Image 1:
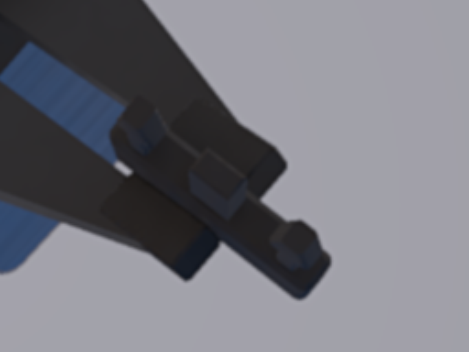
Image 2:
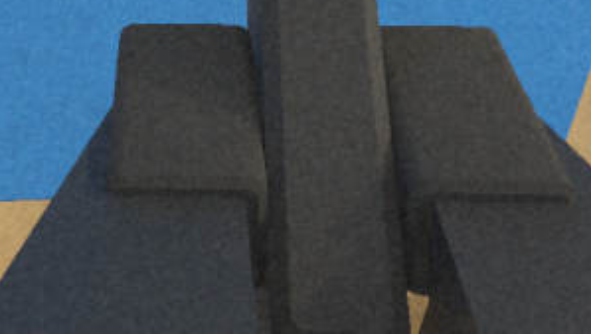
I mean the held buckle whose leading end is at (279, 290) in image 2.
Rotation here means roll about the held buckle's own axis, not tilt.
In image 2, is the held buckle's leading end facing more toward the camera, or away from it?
away

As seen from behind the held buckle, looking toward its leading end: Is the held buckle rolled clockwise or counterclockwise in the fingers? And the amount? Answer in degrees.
1° clockwise
